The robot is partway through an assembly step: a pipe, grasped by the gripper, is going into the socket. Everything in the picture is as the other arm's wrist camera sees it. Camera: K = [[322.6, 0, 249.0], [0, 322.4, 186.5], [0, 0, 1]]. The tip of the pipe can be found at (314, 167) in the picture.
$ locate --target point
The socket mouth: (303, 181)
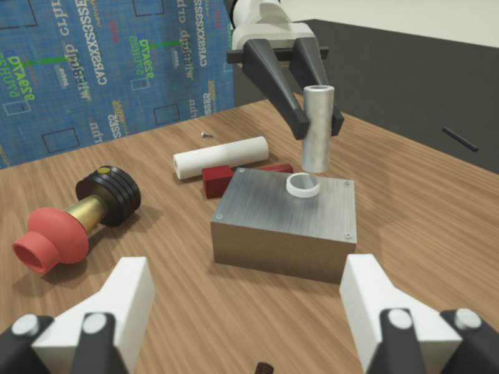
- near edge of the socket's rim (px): (302, 189)
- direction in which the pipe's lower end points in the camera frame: [0.04, 0.90, 0.42]
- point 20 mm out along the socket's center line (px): (305, 160)
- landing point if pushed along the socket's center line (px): (313, 178)
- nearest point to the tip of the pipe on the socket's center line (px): (304, 170)
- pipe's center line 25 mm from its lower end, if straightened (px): (318, 139)
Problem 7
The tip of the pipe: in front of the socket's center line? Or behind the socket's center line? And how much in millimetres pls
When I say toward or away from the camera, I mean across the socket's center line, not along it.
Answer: 6 mm behind
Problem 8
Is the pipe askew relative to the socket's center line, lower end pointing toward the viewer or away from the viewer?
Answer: toward
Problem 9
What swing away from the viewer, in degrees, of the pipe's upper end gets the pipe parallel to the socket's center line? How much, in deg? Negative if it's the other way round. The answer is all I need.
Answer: -9.3
